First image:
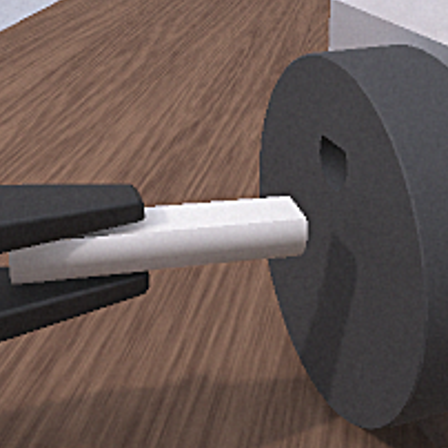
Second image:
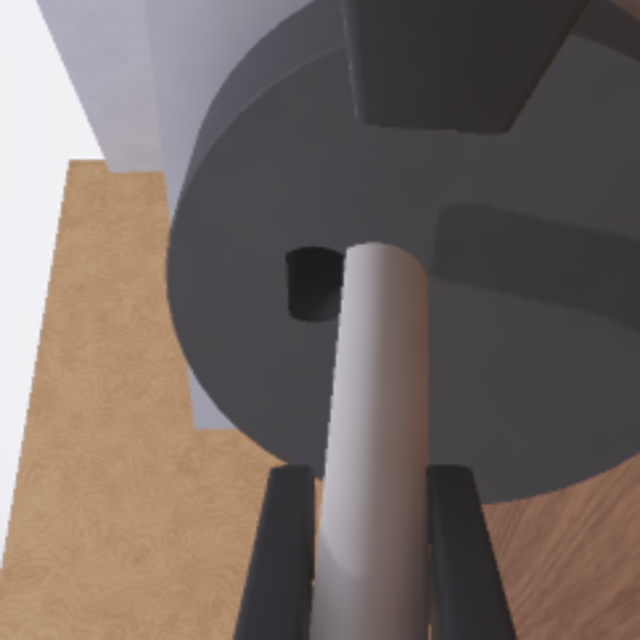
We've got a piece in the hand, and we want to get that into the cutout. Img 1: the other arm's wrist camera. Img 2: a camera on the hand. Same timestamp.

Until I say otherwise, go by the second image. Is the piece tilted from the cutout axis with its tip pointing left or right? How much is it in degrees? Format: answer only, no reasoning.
Right, 2 deg

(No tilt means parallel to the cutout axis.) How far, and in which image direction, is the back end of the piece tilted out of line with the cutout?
2° to the left

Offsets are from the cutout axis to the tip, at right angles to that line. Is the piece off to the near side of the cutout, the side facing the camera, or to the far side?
near

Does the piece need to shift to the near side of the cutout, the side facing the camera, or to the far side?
far

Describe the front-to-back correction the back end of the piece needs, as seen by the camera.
Leaning toward the camera

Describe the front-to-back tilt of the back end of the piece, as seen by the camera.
Leaning away from the camera
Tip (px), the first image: [296, 223]
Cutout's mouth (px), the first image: [333, 159]
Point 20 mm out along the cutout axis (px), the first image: [241, 173]
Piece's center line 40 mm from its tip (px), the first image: [90, 241]
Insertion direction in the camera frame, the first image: [0.94, -0.15, 0.32]
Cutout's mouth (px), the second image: [314, 285]
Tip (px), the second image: [376, 283]
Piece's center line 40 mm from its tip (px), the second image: [359, 573]
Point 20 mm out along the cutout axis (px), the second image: [307, 384]
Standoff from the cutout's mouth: 11.9 mm
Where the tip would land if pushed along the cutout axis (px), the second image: [375, 230]
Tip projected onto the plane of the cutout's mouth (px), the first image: [350, 214]

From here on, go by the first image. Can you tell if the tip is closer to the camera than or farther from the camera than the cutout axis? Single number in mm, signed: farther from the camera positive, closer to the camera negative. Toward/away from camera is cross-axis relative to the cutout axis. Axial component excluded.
-4.3
